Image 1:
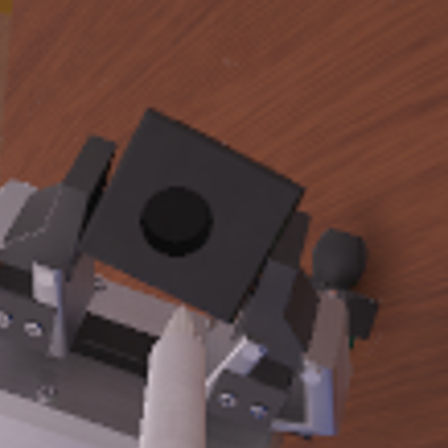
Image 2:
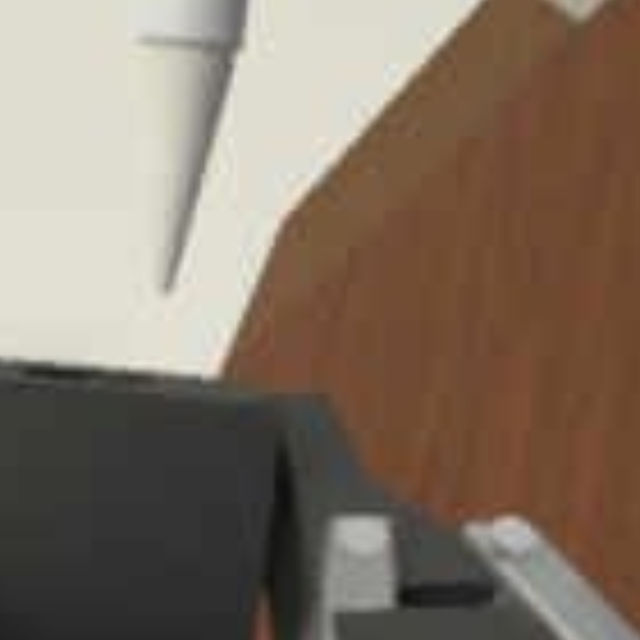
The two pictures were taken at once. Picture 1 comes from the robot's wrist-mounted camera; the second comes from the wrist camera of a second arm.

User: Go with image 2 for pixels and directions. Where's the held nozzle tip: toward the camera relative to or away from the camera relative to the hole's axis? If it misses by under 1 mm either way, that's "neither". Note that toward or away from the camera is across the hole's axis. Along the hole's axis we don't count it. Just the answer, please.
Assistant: toward

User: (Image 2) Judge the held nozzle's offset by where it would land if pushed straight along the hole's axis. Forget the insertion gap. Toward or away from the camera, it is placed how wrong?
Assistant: Too much toward the camera

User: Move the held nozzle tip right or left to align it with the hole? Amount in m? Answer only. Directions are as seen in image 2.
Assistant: left, 0.0071 m

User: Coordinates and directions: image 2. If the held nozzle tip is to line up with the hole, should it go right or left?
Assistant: left

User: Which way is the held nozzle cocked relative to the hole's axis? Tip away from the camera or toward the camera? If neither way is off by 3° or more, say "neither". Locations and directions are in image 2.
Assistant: away
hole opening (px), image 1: (176, 222)
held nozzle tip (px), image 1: (181, 309)
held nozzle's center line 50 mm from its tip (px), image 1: (173, 426)
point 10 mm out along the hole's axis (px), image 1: (177, 228)
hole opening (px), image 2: (84, 375)
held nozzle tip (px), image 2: (161, 293)
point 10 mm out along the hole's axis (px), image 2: (91, 284)
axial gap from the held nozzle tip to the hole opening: 0.0096 m
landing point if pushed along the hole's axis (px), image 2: (152, 394)
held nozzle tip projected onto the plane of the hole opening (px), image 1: (181, 300)
